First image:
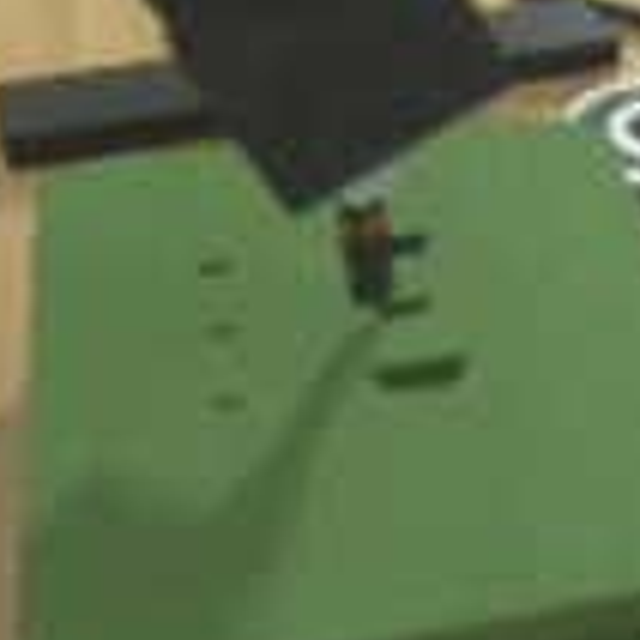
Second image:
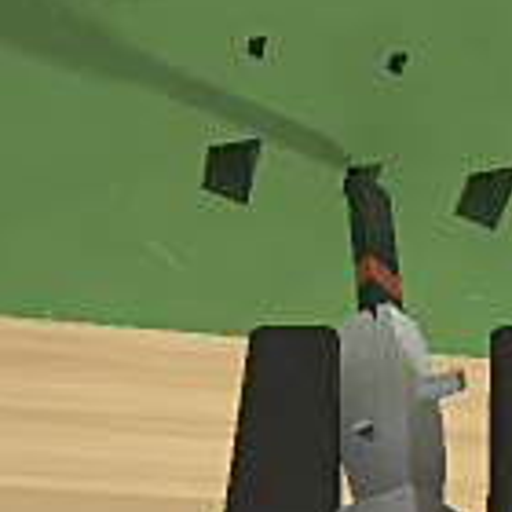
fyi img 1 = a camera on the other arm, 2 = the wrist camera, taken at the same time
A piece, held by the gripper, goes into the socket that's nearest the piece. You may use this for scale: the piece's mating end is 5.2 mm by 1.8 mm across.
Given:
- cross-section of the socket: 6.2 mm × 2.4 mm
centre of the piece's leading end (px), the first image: [377, 298]
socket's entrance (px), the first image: [402, 307]
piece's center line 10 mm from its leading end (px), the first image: [365, 207]
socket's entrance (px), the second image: [358, 183]
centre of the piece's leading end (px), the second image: [365, 184]
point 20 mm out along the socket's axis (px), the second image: [352, 429]
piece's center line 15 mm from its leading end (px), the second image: [384, 367]
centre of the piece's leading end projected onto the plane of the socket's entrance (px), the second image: [365, 168]
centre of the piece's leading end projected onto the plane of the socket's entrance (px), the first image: [378, 310]
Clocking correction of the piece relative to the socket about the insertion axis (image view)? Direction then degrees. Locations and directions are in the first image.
CW 38.1 deg
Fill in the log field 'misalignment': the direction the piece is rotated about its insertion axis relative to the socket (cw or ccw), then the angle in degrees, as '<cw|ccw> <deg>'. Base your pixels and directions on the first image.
ccw 38.1
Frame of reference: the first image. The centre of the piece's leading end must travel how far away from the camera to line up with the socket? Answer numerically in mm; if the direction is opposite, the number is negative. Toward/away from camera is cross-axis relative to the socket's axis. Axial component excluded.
0.0
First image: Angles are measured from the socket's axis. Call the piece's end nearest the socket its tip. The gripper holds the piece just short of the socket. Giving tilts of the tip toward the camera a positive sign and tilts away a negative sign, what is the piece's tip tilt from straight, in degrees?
+6.7°
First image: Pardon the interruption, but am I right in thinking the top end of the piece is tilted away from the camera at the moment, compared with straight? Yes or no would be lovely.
Yes
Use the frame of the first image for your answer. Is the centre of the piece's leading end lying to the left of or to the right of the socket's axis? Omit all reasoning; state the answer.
left
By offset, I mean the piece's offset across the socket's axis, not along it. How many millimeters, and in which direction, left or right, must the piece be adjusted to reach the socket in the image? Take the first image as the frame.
2.3 mm, right
